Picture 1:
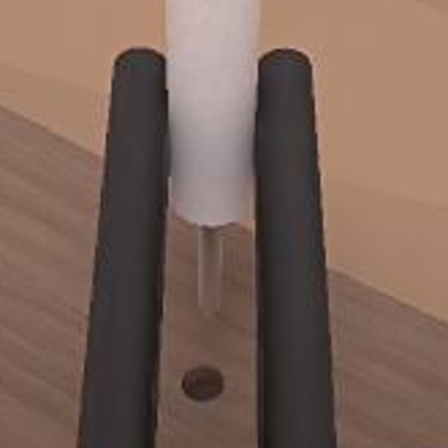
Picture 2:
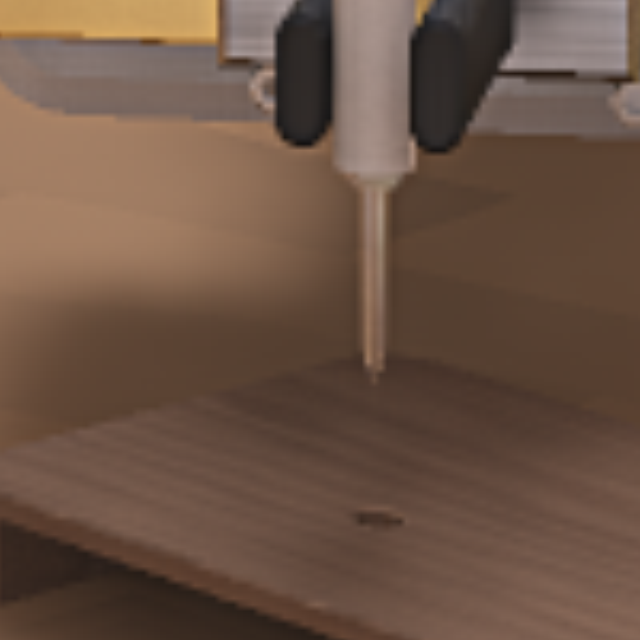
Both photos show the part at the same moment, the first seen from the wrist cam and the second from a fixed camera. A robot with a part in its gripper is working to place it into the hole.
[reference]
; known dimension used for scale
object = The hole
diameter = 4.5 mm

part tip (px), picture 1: (209, 322)
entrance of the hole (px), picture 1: (203, 382)
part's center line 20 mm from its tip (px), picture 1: (211, 187)
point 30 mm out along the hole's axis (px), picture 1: (189, 190)
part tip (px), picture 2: (373, 382)
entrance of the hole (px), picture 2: (378, 517)
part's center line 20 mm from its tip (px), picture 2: (374, 154)
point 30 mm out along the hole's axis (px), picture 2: (394, 180)
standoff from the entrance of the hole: 12 mm
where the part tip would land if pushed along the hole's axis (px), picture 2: (367, 513)
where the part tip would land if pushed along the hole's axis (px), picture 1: (212, 388)
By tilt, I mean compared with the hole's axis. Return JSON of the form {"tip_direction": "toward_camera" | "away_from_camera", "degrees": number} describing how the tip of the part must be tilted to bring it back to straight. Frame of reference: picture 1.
{"tip_direction": "toward_camera", "degrees": 2}
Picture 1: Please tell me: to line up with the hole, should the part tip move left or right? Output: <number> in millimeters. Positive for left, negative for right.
1
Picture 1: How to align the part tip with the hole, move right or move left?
left
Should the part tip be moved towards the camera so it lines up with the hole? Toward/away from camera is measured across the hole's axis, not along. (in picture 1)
no
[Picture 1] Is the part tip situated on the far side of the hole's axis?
no
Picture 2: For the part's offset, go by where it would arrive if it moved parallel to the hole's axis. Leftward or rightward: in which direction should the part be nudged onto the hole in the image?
Rightward
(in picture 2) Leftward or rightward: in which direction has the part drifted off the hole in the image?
Leftward
